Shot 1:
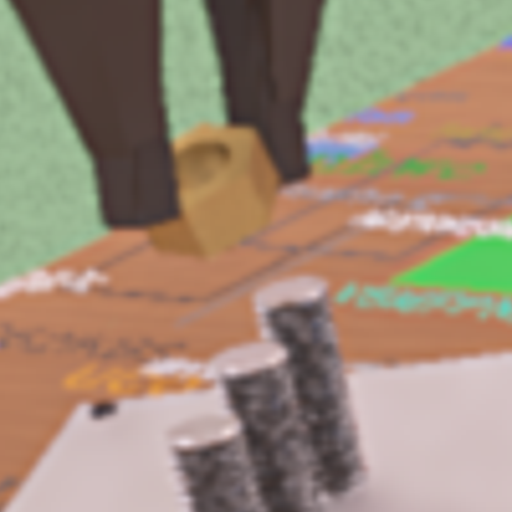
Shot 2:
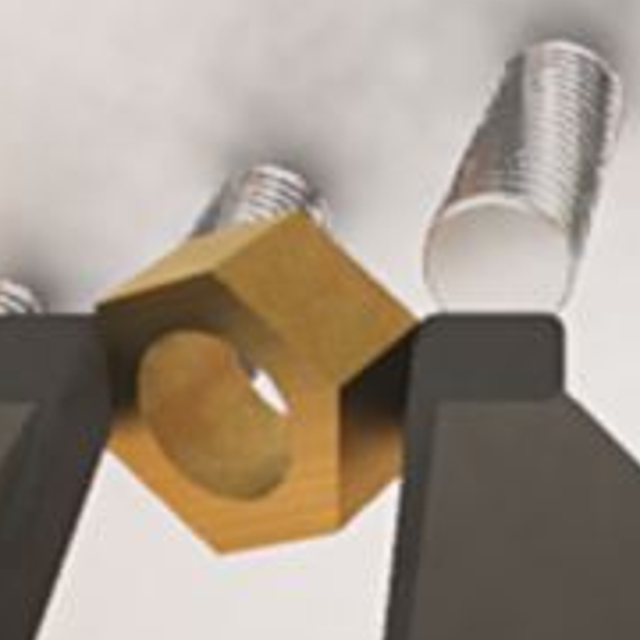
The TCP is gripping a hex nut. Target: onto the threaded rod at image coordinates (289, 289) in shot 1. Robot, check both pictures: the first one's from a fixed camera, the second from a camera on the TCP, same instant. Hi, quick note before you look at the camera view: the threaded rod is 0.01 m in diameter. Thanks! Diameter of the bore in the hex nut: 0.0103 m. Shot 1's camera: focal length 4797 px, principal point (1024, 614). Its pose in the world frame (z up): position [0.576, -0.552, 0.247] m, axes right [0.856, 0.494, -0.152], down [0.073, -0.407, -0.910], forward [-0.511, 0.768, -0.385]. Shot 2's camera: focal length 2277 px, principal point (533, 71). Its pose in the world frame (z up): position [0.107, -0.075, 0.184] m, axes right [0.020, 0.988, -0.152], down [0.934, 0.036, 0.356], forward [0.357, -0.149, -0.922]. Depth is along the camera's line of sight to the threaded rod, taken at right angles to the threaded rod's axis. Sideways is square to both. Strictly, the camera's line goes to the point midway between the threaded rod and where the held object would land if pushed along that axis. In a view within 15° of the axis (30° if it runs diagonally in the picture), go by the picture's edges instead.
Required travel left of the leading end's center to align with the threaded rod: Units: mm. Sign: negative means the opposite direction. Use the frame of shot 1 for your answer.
-6.8
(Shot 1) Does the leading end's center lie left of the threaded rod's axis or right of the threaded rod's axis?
Left
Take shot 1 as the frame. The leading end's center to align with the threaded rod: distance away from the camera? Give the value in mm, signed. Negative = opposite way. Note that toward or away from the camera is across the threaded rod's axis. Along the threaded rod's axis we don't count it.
+6.0
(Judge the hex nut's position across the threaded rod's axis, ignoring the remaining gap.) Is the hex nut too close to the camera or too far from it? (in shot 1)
Too close
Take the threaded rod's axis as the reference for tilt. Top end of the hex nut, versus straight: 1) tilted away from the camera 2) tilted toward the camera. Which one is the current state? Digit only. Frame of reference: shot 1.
2
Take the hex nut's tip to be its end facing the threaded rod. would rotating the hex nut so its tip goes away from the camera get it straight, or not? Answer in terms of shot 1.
no
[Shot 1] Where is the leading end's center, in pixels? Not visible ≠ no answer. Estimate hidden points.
(218, 217)
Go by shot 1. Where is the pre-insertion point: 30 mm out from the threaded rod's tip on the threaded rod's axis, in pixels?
(240, 71)
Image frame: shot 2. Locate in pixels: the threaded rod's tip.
(496, 269)
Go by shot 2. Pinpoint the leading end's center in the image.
(302, 347)
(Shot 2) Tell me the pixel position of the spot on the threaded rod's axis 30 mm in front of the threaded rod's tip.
(396, 530)
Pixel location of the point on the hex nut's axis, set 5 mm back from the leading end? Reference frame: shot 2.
(251, 387)
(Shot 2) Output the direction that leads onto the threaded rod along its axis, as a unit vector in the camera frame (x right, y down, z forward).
[0.15, -0.36, 0.92]
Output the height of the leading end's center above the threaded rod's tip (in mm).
13.3 mm
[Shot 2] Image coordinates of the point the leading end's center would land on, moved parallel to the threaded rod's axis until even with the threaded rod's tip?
(354, 248)
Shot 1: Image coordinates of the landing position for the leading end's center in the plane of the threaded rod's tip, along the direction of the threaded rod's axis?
(241, 313)
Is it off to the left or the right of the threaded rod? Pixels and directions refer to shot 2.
left
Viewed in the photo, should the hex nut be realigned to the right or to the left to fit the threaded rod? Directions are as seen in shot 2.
Right
